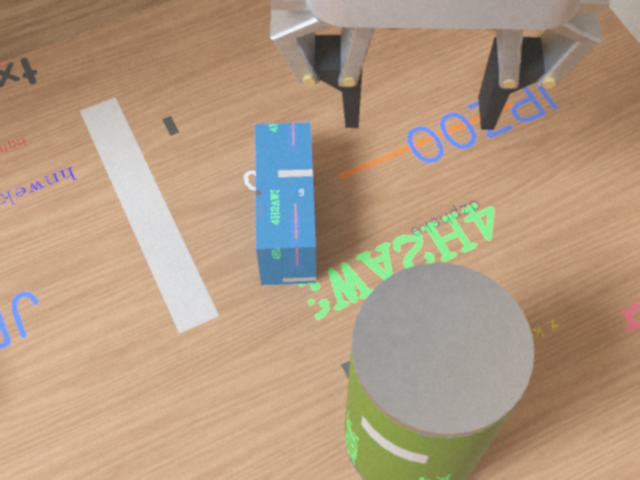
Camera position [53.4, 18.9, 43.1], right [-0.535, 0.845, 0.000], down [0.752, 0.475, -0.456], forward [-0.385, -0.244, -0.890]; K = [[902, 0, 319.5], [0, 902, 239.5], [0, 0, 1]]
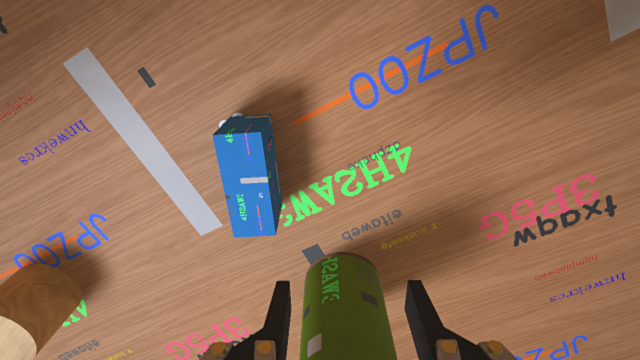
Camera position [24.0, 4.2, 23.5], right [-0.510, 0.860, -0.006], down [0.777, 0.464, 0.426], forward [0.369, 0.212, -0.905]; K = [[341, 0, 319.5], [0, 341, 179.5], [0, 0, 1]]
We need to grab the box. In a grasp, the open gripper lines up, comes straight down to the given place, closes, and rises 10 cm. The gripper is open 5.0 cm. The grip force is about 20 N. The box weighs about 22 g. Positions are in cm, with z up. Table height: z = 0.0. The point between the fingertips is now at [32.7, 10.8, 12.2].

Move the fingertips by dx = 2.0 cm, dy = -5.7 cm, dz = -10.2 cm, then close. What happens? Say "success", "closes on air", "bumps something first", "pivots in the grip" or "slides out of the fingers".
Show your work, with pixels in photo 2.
Open fingertips: [216, 173] and [289, 173]
Their height above the table: 2.1 cm
Way in: clear.
The fingers overlap it by 2.2 cm from their tips.
Width at the pads: 2.9 cm
Once gripped, the pads press on it head-on.
Weight: about 22 g
Center of mass: [252, 174], 0.1 cm horizontally from the middle of where it's gripped
The pads can hold that.
Answer: success
